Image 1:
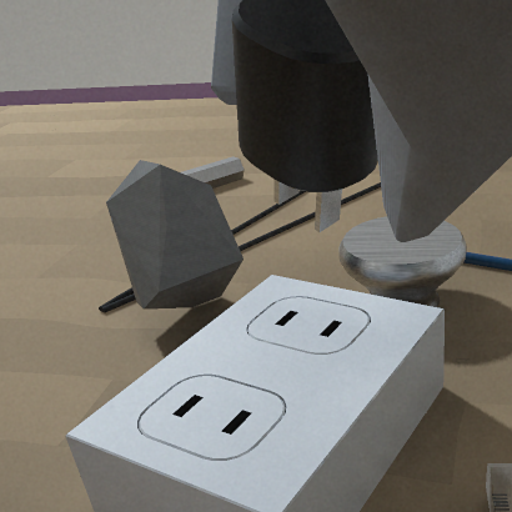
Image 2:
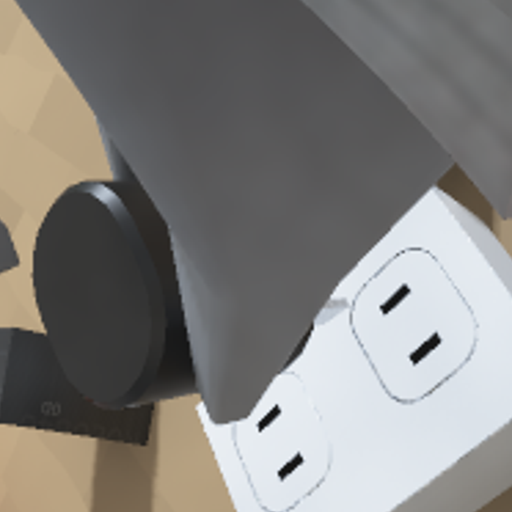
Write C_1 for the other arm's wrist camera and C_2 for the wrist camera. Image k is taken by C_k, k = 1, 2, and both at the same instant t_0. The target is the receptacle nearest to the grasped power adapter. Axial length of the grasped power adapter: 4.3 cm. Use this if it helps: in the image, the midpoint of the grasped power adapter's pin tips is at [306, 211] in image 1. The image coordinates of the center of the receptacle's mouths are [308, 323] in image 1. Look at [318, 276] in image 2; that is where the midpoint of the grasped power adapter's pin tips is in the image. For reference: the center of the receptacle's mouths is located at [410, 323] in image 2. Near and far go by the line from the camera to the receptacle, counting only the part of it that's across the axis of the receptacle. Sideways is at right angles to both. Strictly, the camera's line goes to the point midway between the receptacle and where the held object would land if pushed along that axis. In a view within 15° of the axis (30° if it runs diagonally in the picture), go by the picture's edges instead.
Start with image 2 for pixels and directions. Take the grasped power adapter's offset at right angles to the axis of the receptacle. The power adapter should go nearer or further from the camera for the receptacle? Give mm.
Further, 2.3 mm.
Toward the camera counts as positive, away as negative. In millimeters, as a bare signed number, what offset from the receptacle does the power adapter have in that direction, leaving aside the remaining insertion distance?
2.3
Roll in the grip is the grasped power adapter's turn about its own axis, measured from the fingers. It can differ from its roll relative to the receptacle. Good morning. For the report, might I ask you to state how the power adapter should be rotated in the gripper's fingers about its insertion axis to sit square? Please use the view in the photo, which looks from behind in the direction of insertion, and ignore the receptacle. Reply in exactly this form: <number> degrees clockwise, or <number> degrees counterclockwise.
16 degrees counterclockwise
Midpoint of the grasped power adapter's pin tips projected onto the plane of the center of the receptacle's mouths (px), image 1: [317, 321]
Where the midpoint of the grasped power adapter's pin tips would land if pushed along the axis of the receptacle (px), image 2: [420, 324]
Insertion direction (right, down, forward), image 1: [0.08, 0.84, 0.53]
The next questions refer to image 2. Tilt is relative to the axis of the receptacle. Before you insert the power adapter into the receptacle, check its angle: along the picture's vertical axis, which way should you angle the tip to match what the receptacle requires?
Down
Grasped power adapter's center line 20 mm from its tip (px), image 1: [309, 133]
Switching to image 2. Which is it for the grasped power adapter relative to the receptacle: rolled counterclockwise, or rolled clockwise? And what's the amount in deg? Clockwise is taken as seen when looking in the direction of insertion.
Clockwise, 14°
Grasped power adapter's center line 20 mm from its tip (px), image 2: [225, 282]
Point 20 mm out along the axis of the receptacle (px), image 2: [342, 291]
